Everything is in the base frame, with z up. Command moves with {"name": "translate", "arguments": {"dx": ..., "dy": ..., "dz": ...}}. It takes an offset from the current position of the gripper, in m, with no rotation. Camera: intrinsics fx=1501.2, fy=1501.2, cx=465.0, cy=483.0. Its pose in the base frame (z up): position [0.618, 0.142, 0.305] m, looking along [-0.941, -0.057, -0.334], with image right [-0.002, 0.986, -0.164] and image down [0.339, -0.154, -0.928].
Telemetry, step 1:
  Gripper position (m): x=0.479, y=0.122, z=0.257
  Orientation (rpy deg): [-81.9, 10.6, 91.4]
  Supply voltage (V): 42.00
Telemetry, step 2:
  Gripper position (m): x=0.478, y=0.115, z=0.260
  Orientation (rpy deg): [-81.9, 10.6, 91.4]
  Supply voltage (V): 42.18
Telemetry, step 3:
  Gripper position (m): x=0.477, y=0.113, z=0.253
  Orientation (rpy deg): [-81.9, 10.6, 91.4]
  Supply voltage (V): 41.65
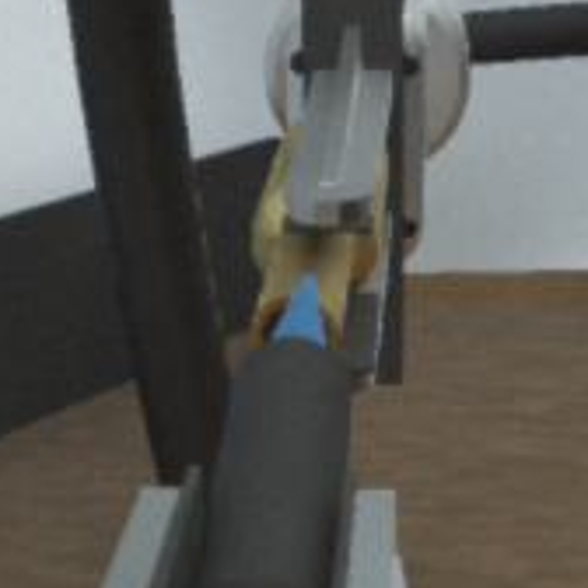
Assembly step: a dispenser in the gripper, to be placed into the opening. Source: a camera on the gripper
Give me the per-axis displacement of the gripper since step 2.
x=-0.001, y=-0.002, z=-0.007

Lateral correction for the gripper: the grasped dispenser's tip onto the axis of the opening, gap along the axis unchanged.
{"name": "translate", "arguments": {"dx": -0.001, "dy": -0.004, "dz": -0.009}}
